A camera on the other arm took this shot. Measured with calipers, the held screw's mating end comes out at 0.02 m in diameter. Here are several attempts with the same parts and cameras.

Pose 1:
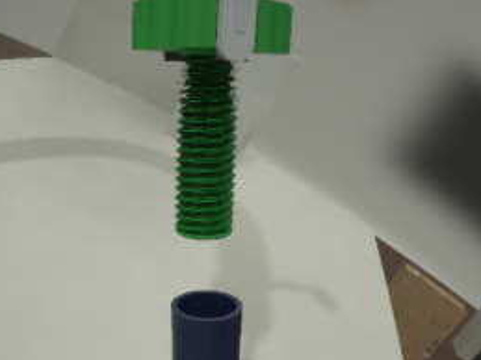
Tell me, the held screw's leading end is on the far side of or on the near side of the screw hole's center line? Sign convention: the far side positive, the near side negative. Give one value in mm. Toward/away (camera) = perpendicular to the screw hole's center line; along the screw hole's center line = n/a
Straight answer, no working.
9.0

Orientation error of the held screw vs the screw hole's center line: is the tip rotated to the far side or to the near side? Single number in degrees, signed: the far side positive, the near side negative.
0

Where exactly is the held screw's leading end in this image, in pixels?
(203, 231)

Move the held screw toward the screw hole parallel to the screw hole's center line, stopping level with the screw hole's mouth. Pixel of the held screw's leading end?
(202, 293)

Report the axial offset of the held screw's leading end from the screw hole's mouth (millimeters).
23.2

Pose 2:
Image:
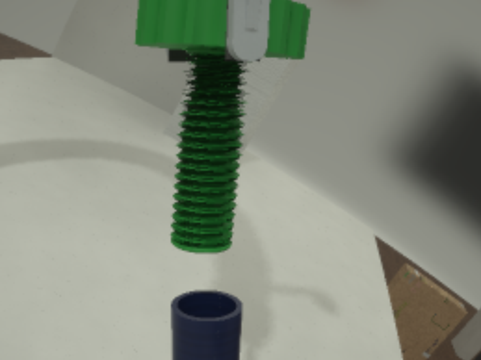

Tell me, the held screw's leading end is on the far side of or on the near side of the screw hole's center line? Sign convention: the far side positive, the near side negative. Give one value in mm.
-3.1

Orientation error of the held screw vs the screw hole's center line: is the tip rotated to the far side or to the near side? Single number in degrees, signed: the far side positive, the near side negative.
0

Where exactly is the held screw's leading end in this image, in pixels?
(200, 243)

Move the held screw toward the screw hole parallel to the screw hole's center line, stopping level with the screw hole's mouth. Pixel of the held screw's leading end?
(199, 308)

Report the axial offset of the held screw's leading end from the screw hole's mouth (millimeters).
23.0

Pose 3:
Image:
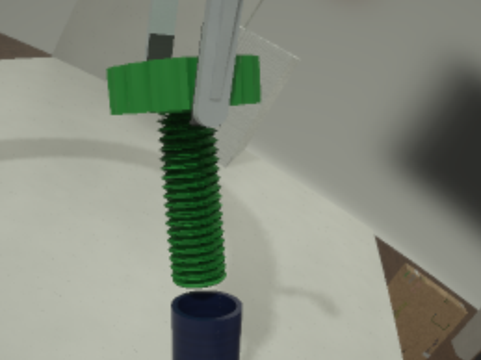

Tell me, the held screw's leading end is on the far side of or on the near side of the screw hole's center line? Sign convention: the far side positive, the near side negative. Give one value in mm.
11.4

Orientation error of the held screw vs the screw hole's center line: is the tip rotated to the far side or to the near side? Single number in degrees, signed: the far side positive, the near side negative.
-2

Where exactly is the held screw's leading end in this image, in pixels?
(199, 278)

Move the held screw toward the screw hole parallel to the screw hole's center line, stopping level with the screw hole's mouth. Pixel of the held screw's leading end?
(199, 290)

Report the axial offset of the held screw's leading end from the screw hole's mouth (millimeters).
4.7

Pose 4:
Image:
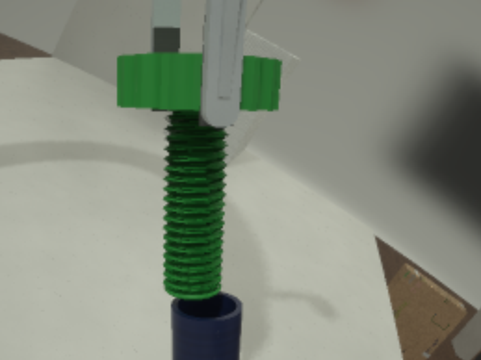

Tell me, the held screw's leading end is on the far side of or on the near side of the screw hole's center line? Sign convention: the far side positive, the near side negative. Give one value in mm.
0.4

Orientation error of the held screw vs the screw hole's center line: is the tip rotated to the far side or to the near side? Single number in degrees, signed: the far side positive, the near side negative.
-1

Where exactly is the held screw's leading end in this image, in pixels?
(192, 288)

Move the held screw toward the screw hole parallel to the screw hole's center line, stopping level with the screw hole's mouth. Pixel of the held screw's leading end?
(192, 303)

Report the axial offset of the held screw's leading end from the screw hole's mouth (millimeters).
5.7

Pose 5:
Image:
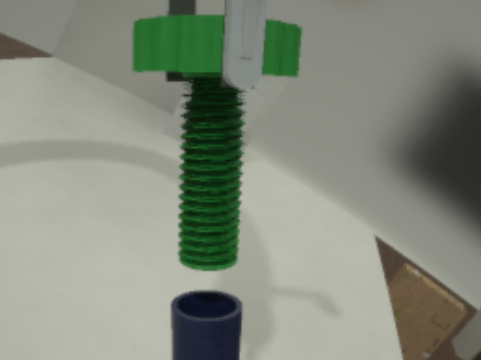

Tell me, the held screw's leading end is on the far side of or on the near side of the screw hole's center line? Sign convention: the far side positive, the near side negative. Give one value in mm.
0.0

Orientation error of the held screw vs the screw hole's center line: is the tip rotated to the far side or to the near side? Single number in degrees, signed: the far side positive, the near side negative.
0

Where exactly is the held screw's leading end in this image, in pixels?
(208, 260)

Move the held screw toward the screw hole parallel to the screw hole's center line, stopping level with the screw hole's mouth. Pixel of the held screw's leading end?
(206, 304)

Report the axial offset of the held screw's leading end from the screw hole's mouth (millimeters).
16.2

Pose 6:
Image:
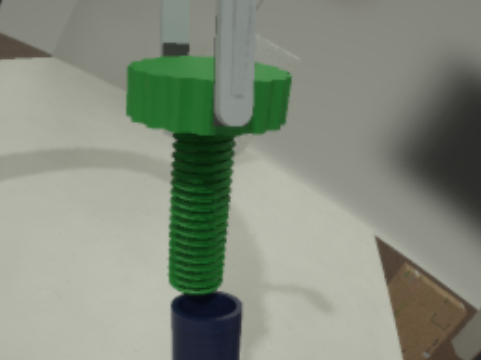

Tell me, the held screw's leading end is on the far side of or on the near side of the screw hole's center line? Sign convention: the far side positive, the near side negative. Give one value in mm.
12.3

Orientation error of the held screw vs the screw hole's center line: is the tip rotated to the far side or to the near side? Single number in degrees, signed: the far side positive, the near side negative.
9

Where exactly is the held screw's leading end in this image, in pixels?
(195, 280)

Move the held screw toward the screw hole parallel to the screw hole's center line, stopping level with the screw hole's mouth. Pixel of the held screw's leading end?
(195, 289)

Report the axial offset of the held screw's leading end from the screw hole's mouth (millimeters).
3.5

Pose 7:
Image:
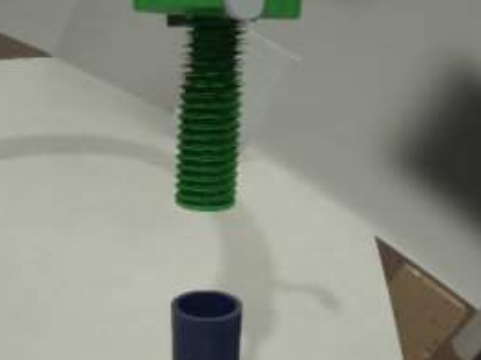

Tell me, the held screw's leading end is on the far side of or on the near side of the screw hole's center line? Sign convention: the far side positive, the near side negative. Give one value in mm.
3.5

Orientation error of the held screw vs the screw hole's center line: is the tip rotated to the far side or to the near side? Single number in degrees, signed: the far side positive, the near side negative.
2

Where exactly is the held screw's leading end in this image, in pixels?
(205, 203)

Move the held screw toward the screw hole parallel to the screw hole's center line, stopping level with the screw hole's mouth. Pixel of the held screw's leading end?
(202, 300)

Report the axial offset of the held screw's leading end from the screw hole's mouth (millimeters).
34.8

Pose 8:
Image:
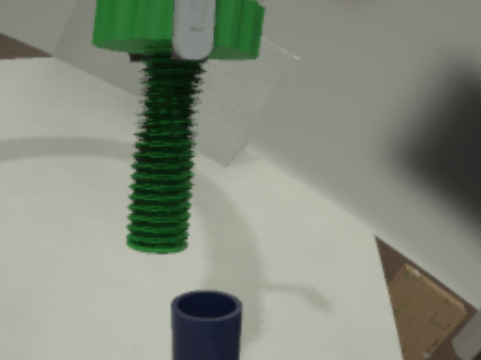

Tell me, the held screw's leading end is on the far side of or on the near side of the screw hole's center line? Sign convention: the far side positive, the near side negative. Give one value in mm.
-4.9

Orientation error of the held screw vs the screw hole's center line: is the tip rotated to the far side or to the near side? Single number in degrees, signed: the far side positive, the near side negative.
-4

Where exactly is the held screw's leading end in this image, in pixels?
(156, 245)

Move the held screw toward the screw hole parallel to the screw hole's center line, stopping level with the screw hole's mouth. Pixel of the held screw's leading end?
(158, 311)

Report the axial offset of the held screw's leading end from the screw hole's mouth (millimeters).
23.1
